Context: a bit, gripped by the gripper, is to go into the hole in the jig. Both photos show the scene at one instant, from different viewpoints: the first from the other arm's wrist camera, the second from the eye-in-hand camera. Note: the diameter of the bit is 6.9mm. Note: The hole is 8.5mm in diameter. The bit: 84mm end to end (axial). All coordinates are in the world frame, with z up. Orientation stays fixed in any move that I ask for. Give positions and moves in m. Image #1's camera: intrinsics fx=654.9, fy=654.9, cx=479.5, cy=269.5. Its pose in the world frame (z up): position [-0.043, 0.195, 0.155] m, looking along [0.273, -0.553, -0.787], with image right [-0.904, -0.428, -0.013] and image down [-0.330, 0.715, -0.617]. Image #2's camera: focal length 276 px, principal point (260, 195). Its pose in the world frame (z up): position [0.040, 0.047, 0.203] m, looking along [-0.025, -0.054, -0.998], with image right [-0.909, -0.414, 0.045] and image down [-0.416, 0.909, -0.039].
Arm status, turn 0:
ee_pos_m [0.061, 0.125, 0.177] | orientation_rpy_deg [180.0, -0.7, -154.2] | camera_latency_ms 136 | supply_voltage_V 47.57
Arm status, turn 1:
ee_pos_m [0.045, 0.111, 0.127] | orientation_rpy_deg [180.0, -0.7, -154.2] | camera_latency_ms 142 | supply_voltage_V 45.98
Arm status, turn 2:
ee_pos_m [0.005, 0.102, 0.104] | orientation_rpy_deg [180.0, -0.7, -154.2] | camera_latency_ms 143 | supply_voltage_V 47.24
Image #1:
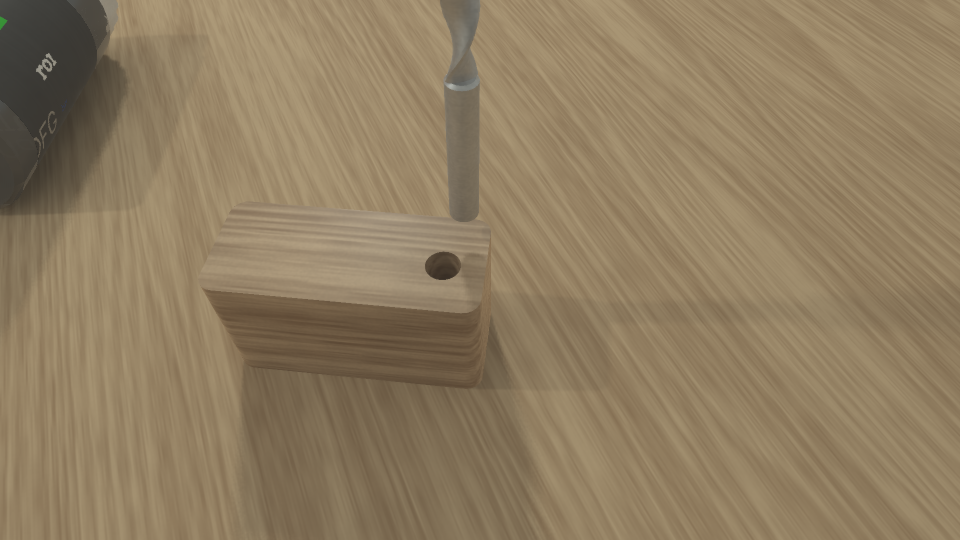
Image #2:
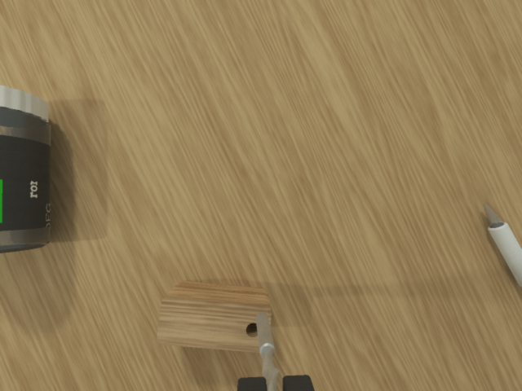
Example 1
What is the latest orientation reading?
[180.0, -0.7, -154.2]
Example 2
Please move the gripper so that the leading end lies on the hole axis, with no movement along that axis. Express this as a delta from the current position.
[0.000, 0.011, 0.000]
